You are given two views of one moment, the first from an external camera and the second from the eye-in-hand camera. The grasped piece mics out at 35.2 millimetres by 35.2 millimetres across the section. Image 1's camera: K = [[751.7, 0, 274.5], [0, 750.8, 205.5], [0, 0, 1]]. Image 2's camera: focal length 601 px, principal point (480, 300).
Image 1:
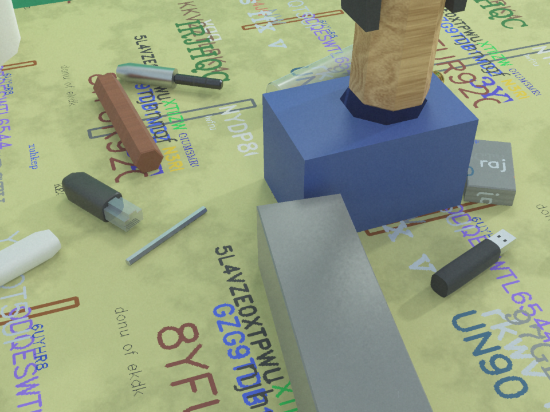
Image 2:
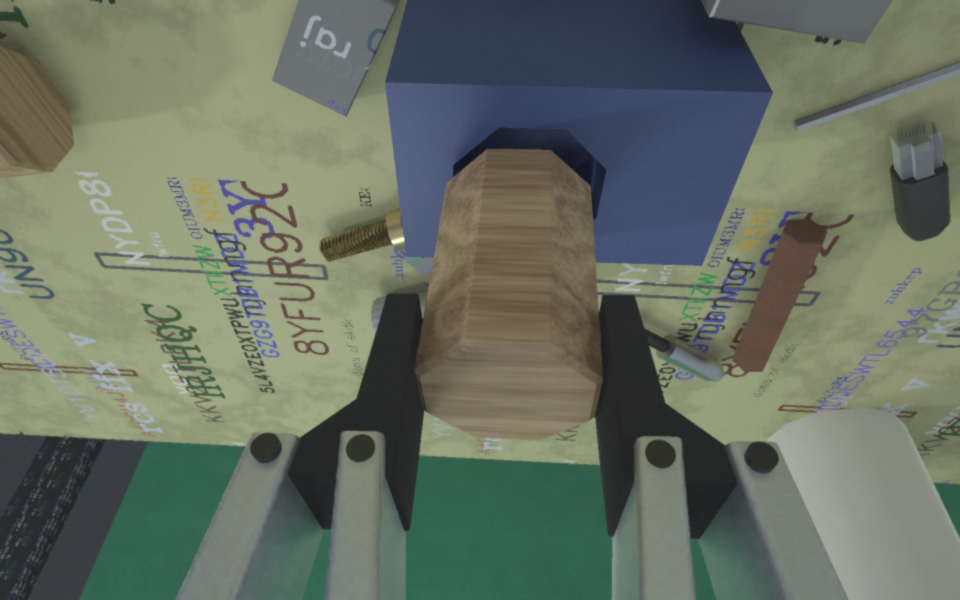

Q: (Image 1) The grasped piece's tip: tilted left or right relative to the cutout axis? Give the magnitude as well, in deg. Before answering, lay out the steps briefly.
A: Tip at (388, 90)
30 mm back along its center line: (396, 32)
If it were straight, that would be at (395, 33)
The difference has a component of 1.8 px right
At about 2.26 px/mm, that's 1.8 / 2.26 = 0.8 mm
Its back end leans asin(0.8 / 30) = 2° that way, so its tip points left
=> Left, 2°
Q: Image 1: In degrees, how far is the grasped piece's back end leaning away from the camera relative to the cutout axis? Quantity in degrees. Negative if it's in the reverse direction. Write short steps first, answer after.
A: Tip at (388, 90)
30 mm back along its center line: (396, 32)
If it were straight, that would be at (395, 33)
The difference has a component of 1.1 px away from the camera
At about 1.11 px/mm, that's 1.1 / 1.11 = 1.0 mm
Its back end leans asin(1.0 / 30) = 2° that way, so its tip points toward the camera
=> 2
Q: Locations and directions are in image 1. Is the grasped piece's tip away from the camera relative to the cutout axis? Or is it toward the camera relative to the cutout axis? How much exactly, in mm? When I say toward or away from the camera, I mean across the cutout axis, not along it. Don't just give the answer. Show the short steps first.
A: Image 1: tip at (388, 90), cutout at (383, 99)
Image 2: tip at (517, 204), cutout at (527, 192)
Let g be the gap along the axis, d the offset away from image 1's camera, and s the offset to the right in image 1
s ≈ 2.0 mm
In image 1 it looks 4.4 mm out along the axis: 0.83 g + 0.55 d = 4.4
In image 2 it looks -2.5 mm across the axis (right is positive): -0.57 d - 0.82 s = -2.5
Solving: g = 4.3 mm, d = 1.5 mm
=> Away, 1.5 mm
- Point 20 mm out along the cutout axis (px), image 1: (387, 63)
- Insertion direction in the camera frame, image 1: [0.01, 0.74, 0.67]
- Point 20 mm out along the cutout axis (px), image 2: (528, 246)
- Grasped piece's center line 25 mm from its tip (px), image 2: (513, 276)
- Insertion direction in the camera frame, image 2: [0.04, -0.76, 0.65]
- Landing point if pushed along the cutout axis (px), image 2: (517, 193)
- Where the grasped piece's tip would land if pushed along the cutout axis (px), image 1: (387, 98)
